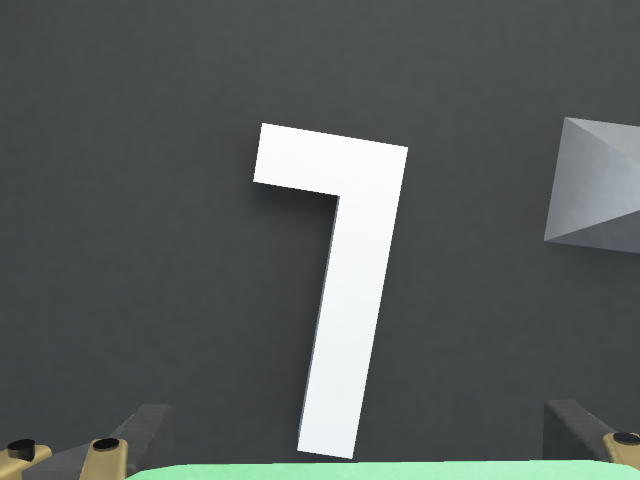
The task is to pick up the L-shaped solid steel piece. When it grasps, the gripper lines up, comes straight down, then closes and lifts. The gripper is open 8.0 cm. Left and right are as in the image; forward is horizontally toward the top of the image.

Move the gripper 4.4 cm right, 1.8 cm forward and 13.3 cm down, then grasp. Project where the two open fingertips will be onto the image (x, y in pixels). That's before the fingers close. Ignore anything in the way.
[346, 273] and [536, 271]

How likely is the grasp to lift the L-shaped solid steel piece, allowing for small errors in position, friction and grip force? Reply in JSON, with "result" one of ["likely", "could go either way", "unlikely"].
{"result": "unlikely"}
